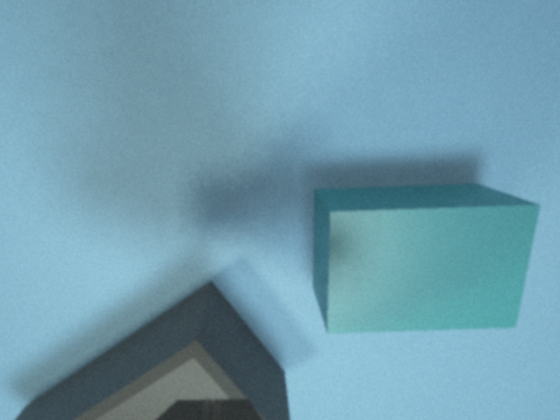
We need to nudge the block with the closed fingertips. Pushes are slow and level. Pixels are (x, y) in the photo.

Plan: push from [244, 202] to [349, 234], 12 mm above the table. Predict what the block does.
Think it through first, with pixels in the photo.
In the photo, it goes mostly right.
The center of mass is at [407, 253]. Projected to the push's height, it's at [401, 247].
The push's line passes through the center of mass.
Pushing right, through the center of mass, slides it with almost no turn.
Answer: It slides along with almost no turn.
